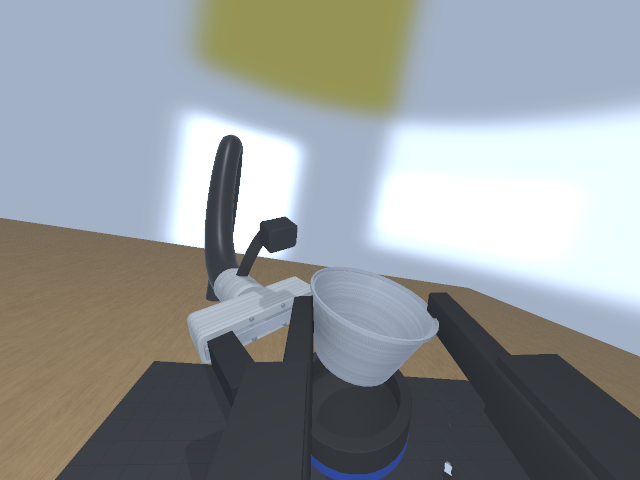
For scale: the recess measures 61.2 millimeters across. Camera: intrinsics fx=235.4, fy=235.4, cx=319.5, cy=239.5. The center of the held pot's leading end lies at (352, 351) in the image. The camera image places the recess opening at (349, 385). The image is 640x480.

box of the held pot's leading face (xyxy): [314, 325, 391, 386]
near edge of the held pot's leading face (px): (353, 384)
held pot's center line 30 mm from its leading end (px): (367, 308)
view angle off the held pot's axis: 52°
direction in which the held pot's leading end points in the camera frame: [-0.24, 0.93, 0.28]
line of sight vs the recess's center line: 41°
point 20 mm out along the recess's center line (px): (350, 359)
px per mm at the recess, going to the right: 1.6
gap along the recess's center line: 0.0265 m
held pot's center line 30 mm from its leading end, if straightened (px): (353, 307)
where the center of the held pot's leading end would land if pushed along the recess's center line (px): (352, 385)
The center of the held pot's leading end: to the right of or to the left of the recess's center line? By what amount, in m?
right, 0.0014 m
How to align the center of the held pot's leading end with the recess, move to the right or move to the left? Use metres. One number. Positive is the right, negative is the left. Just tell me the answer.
-0.0014
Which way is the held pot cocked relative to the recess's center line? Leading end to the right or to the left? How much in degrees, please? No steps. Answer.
left, 15°
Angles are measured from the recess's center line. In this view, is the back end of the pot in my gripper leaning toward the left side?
No
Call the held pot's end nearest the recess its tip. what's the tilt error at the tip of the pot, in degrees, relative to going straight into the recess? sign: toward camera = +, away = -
+3°
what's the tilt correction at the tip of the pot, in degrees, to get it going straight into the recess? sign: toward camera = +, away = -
-3°
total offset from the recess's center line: 0.0014 m
